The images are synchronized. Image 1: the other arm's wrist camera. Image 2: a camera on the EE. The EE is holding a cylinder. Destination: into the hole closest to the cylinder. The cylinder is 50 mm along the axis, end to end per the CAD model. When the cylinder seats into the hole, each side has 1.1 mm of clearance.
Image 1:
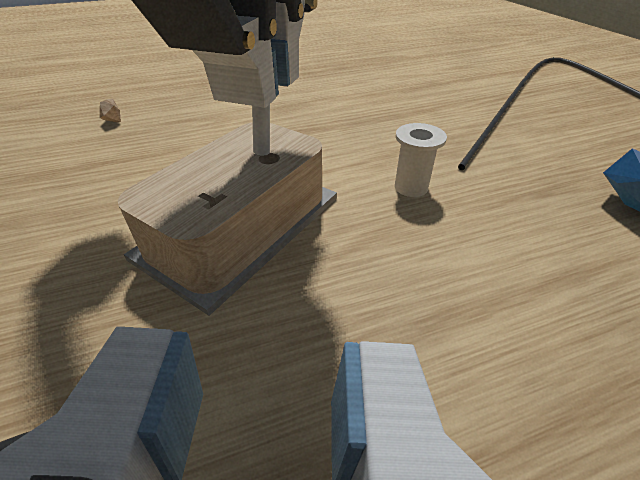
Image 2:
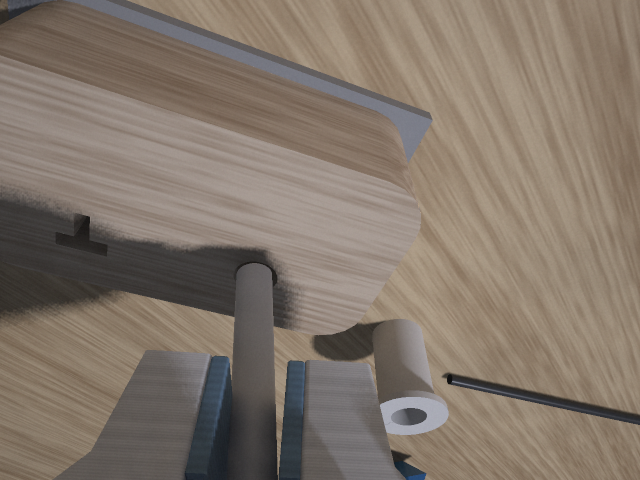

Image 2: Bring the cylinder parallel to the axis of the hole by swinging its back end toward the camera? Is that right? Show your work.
If it were straight, the cylinder would be seen about 46° from end-on
It's seen about 49° from end-on
Its back end leans 49 - 46 = 3° away from the camera, so its tip points toward the camera
Final answer: yes

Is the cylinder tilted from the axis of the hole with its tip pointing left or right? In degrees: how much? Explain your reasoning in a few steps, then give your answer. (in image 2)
Tip at x=254, y=272
30 mm back along its center line: x=253, y=422
If it were straight, that would be at x=228, y=417
The difference has a component of 24.9 px right
At about 6.75 px/mm, that's 24.9 / 6.75 = 3.7 mm
Its back end leans asin(3.7 / 30) = 7° that way, so its tip points left
Final answer: left, 7°

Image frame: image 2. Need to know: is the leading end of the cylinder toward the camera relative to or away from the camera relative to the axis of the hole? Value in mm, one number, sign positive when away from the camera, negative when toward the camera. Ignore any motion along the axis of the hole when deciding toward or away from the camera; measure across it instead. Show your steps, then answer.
Image 2: tip at x=254, y=272, hole at x=255, y=277
Image 1: tip at x=261, y=153, hole at x=269, y=158
Let g be the gap along the axis, d the offset away from image 2's camera, and s the offset to the right in image 2
s ≈ -0.4 mm
In image 2 it looks -0.9 mm out along the axis: 0.73 g + 0.68 d = -0.9
In image 1 it looks 2.4 mm out along the axis: 0.86 g - 0.3 d + 0.41 s = 2.4
Solving: g = 1.8 mm, d = -3.3 mm
Final answer: -3.3
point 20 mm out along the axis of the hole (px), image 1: x=264, y=113
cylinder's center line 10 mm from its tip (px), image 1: x=261, y=130
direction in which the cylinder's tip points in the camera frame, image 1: [-0.08, 0.80, 0.60]
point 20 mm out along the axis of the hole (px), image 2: x=241, y=360
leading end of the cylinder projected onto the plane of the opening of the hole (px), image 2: x=255, y=265
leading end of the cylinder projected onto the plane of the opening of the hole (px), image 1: x=262, y=157

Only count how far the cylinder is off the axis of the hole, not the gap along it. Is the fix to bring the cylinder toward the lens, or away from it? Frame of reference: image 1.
Toward the lens, 1.7 mm.
